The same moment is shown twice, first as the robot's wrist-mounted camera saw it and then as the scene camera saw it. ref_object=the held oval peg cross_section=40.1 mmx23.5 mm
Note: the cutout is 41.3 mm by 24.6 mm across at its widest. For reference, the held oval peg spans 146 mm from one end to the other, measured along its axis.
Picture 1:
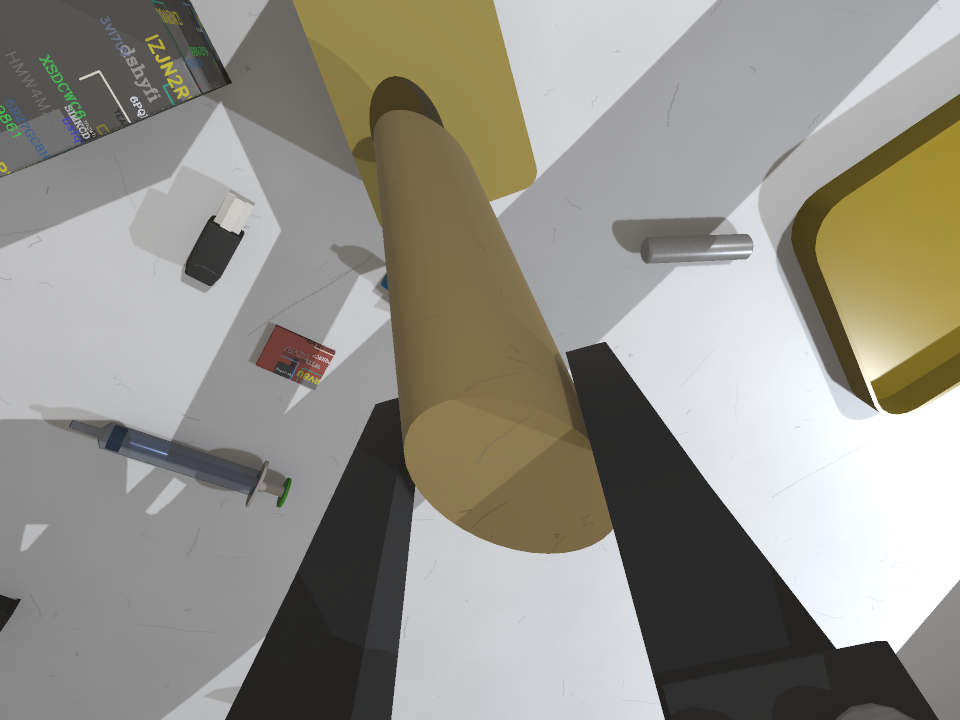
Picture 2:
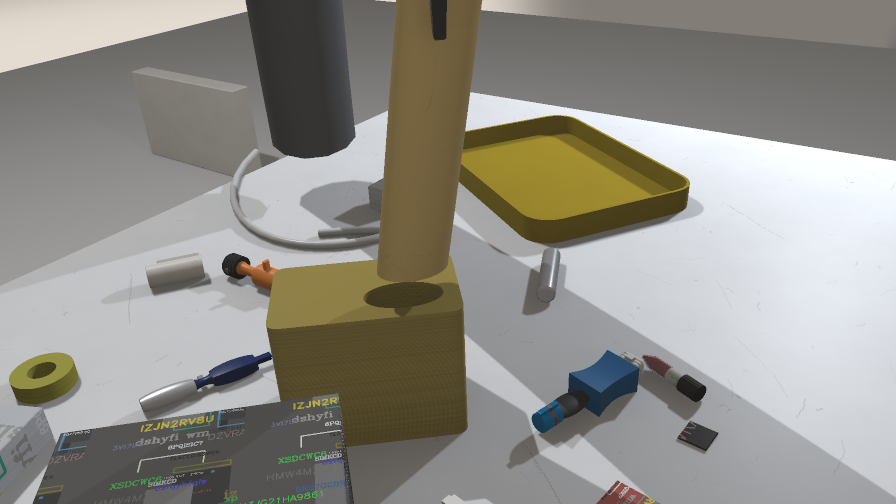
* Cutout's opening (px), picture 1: [410, 140]
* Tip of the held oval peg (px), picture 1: [426, 162]
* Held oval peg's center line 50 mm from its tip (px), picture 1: [444, 222]
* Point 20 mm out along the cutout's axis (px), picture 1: [415, 148]
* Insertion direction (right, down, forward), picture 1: [-0.19, -0.42, 0.89]
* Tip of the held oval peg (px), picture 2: [413, 266]
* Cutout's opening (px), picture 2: [403, 294]
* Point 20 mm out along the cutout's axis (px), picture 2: [400, 260]
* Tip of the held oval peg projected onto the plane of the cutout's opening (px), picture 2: [414, 291]
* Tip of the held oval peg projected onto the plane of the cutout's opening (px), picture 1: [421, 155]
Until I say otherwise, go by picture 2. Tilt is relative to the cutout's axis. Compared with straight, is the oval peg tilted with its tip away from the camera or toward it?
It's tilted with its tip away from the camera.
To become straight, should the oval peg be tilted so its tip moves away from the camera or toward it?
It should be tilted so its tip moves toward the camera.
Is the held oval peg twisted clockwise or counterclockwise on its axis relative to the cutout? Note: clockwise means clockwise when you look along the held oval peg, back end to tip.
Counterclockwise
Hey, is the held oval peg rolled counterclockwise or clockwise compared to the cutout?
Counterclockwise
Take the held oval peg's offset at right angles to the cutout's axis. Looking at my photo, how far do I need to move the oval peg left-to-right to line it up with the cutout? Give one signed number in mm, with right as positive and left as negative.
-5.9 mm
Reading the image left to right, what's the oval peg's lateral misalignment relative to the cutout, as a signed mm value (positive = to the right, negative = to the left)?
+5.9 mm
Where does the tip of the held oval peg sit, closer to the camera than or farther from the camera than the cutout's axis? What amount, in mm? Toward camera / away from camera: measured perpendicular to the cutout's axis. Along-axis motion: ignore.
Farther, 2.3 mm
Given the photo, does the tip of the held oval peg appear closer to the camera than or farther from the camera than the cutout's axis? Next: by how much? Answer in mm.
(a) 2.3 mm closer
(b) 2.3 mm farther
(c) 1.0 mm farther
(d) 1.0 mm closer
b
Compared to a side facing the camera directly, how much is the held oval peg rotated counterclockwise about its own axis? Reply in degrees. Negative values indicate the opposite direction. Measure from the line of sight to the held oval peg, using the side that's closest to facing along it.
35
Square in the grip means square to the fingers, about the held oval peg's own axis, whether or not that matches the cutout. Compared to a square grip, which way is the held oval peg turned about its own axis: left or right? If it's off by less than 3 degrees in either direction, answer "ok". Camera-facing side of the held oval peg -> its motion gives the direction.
Right
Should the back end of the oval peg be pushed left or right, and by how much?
Left, 8°
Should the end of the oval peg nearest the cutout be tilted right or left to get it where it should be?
right
